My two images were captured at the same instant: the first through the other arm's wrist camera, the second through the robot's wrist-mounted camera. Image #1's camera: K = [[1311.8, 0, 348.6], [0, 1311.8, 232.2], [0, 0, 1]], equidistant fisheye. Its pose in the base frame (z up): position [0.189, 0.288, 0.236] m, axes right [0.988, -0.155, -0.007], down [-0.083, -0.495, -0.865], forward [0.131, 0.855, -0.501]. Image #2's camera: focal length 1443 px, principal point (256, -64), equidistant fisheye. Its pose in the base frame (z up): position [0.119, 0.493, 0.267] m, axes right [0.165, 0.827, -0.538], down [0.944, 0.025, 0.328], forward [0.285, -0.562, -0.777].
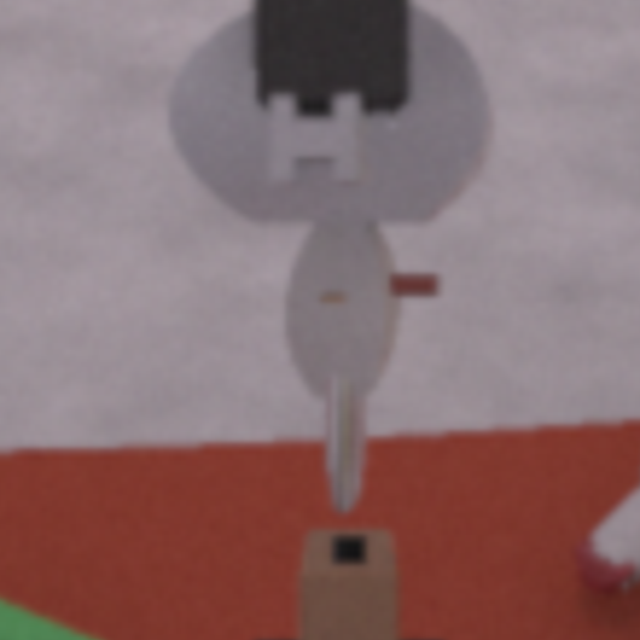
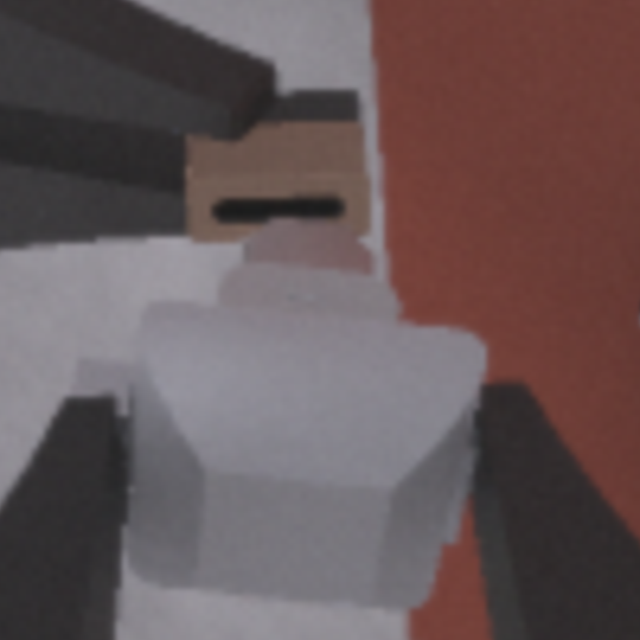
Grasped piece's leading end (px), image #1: (346, 503)
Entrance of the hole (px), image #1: (349, 548)
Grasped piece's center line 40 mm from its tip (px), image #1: (346, 151)
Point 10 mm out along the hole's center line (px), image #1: (349, 460)
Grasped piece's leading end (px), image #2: (310, 226)
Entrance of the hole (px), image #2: (278, 210)
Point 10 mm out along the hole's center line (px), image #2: (279, 253)
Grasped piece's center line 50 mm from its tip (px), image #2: (293, 504)
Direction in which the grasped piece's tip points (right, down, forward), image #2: [0.07, -0.37, 0.92]
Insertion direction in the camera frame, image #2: [0.00, -0.37, 0.93]
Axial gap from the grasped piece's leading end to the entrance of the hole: 4.5 mm
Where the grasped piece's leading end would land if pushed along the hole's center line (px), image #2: (309, 207)
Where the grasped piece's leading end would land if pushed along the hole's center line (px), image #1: (346, 542)

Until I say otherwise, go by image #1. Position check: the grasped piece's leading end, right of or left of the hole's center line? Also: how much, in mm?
Left, 0.3 mm

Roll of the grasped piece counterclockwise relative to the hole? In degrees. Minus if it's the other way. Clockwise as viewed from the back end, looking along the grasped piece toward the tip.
-7

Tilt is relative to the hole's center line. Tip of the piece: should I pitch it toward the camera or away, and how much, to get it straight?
Toward, 4°

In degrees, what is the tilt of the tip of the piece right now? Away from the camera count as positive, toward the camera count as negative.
+4°

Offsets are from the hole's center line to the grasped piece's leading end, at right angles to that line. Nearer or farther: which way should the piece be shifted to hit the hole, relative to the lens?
Nearer

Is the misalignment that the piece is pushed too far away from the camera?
Yes

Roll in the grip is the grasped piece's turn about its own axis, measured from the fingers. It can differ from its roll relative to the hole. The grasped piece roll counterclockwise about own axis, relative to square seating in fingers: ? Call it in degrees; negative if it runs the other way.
-7
